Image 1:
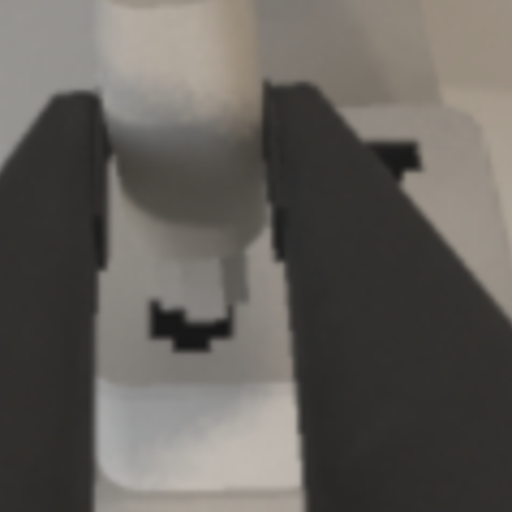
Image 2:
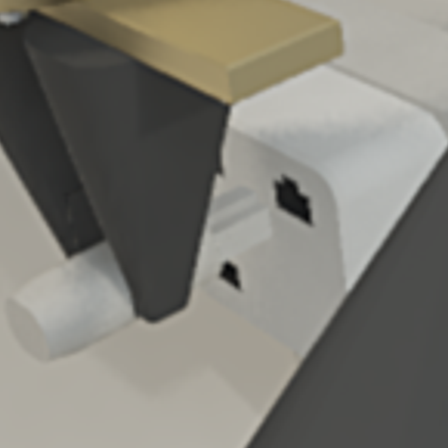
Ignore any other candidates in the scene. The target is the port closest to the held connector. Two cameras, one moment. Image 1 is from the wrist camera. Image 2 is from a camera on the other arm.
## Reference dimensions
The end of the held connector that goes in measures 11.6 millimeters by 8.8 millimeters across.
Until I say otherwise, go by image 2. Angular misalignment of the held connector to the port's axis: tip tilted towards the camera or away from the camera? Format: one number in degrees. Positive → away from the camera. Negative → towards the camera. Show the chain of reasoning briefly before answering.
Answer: If it were straight, the held connector would be seen about 62° from end-on
It's seen about 59° from end-on
Its back end leans 62 - 59 = 3° towards the camera, so its tip points away from the camera
=> 3
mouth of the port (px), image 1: (191, 318)
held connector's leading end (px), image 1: (205, 286)
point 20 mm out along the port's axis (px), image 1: (185, 229)
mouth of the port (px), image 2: (292, 202)
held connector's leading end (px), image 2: (252, 212)
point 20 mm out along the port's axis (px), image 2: (215, 242)
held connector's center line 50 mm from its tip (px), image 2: (49, 318)
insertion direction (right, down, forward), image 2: [0.67, -0.39, 0.62]
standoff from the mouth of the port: 8.6 mm
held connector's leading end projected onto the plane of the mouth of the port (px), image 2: (285, 195)
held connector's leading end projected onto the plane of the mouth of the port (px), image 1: (207, 323)
